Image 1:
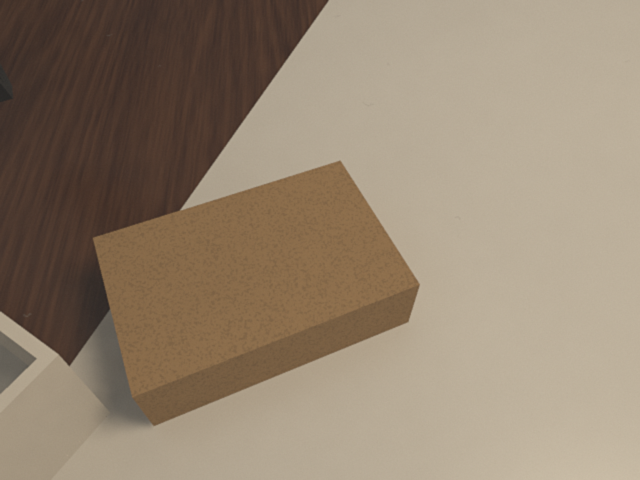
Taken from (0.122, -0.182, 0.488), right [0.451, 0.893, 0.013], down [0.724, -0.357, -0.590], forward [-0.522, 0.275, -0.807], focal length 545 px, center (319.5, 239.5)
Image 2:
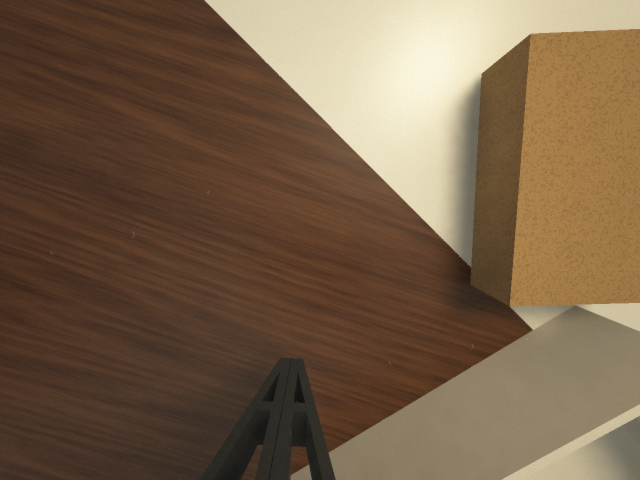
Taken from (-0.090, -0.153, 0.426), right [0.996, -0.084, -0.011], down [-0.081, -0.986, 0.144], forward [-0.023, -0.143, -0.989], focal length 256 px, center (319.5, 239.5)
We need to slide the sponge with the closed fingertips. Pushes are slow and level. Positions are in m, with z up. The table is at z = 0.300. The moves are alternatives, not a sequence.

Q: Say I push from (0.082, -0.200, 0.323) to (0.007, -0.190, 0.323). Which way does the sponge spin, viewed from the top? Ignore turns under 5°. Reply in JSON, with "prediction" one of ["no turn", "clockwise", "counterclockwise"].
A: {"prediction": "clockwise"}

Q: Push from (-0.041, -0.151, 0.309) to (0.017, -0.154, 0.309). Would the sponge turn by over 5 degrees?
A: No.

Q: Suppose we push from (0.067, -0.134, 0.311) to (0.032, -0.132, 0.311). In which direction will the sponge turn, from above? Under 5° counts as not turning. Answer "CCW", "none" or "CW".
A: CCW

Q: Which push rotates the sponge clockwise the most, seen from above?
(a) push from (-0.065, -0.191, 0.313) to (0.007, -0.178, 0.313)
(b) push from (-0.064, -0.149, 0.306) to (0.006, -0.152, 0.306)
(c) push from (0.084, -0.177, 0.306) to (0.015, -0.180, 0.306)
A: (c)
